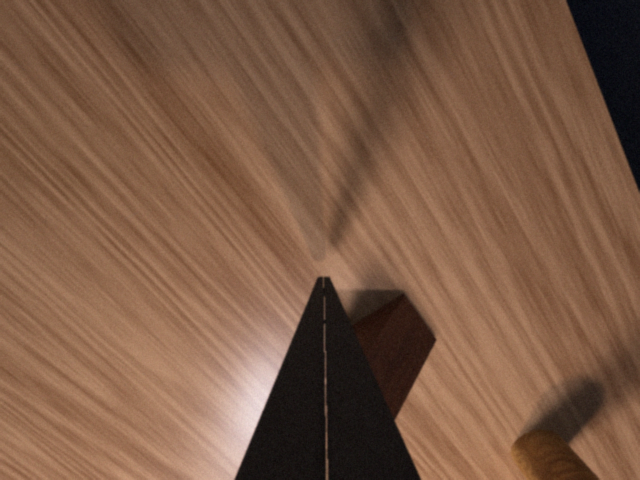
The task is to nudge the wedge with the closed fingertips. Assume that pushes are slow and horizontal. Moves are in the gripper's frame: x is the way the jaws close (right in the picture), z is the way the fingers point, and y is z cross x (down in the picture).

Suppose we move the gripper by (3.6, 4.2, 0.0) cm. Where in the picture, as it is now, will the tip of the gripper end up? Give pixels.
(379, 339)

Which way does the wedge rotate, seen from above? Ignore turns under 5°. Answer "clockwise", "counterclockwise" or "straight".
clockwise
